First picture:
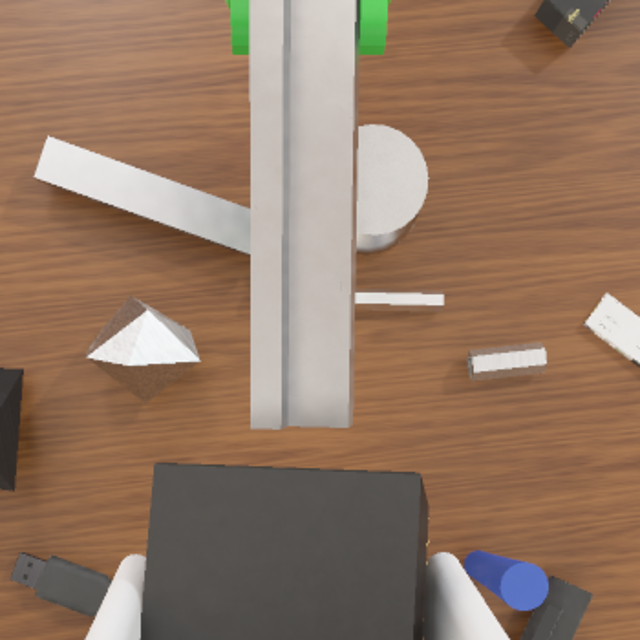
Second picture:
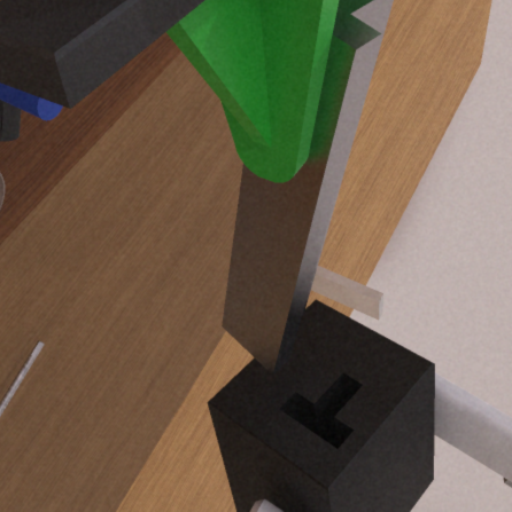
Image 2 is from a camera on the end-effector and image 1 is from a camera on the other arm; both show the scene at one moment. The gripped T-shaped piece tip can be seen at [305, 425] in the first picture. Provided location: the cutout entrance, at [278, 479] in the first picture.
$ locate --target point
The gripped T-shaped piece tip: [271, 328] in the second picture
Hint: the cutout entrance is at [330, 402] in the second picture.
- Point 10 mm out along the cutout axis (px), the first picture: [282, 420]
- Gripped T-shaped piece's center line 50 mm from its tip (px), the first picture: [308, 144]
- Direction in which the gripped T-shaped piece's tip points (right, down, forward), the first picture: [-0.01, 0.98, 0.18]
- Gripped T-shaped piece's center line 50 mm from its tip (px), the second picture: [302, 195]
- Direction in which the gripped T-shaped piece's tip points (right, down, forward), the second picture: [-0.11, 0.67, 0.73]
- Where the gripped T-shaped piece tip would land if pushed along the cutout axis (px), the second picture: [277, 364]
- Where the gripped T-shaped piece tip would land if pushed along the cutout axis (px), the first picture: [301, 494]
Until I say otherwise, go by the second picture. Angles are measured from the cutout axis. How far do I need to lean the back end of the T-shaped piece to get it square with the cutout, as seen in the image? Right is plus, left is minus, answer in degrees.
-12°
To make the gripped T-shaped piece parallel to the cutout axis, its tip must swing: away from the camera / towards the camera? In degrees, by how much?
Towards, 14°
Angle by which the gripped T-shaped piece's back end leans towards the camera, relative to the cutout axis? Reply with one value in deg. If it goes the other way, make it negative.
14
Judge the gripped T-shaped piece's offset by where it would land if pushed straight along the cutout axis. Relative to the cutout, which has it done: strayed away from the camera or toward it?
away
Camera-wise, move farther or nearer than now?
Nearer
